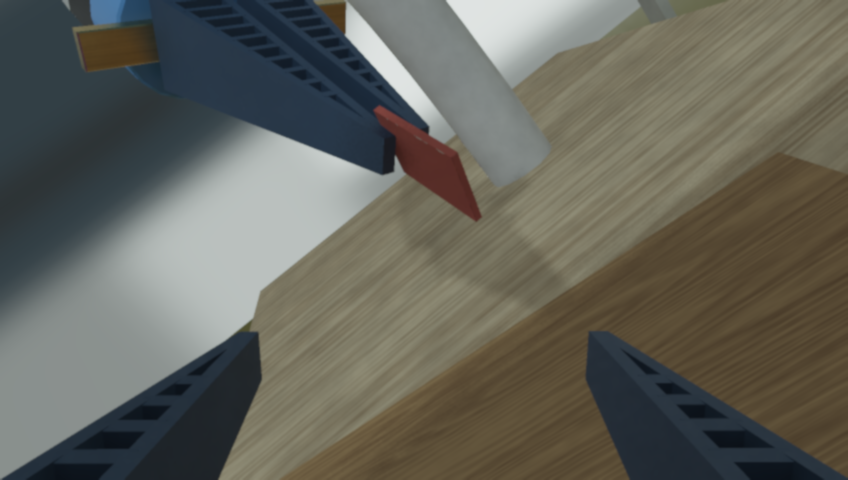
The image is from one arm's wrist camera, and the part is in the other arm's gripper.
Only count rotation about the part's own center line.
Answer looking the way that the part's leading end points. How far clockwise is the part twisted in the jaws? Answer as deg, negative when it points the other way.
27
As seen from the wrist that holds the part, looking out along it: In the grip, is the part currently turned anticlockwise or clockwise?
clockwise
